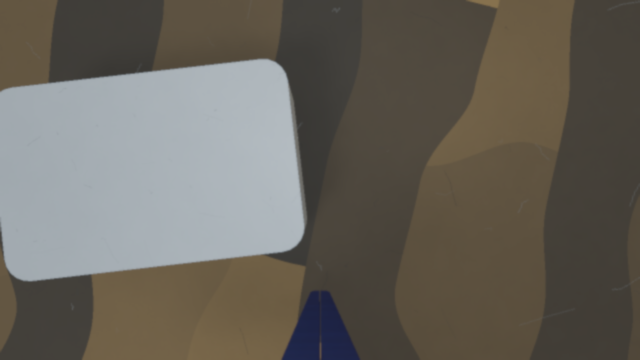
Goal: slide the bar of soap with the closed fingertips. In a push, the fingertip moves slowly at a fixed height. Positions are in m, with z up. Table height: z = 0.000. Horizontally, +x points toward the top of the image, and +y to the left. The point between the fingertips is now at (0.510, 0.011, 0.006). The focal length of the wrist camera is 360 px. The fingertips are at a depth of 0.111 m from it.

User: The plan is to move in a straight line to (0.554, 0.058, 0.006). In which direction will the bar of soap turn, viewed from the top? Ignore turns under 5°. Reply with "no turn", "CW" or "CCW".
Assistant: CCW

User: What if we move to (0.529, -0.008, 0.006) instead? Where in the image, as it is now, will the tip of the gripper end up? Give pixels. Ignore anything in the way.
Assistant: (380, 234)

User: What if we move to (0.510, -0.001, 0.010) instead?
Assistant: (359, 298)

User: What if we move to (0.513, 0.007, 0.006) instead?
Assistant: (329, 285)

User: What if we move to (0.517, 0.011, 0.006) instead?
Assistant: (320, 272)
